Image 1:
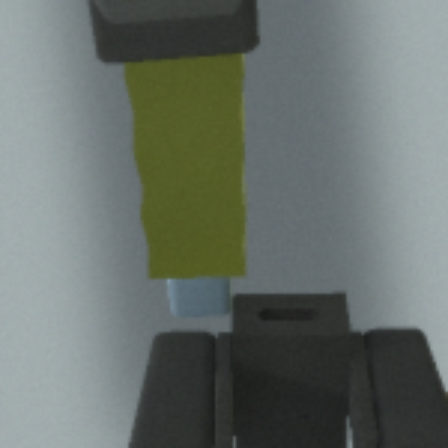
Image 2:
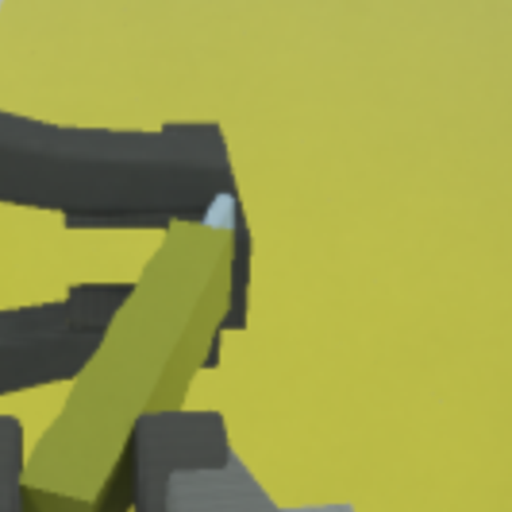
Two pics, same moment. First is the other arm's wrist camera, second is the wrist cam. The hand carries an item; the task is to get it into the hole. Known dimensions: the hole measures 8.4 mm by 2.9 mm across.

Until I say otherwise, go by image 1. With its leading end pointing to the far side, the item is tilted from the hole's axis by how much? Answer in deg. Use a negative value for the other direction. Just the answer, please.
21
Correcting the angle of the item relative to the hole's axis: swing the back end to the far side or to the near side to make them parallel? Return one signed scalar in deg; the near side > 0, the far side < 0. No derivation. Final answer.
-21
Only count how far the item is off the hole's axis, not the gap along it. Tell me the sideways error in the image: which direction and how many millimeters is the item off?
Left, 11.8 mm
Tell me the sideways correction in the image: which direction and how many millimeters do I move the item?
Right, 11.8 mm
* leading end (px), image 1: (201, 308)
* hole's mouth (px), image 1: (290, 314)
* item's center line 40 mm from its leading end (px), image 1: (188, 97)
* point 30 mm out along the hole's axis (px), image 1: (291, 109)
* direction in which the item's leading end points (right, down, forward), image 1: [0.00, 0.61, 0.79]
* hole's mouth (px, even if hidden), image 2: (215, 287)
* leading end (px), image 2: (224, 219)
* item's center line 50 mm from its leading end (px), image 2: (106, 443)
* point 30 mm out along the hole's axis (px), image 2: (241, 418)
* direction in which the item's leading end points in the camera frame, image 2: [0.37, -0.36, 0.86]
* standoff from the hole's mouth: 0.6 mm
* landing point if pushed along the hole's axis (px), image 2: (223, 216)
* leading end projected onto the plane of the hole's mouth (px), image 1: (201, 312)
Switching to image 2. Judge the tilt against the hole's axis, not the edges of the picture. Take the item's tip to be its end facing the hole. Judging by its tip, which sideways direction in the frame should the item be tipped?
Left
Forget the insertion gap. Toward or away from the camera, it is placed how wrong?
Too much toward the camera
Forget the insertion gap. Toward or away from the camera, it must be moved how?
Away from the camera
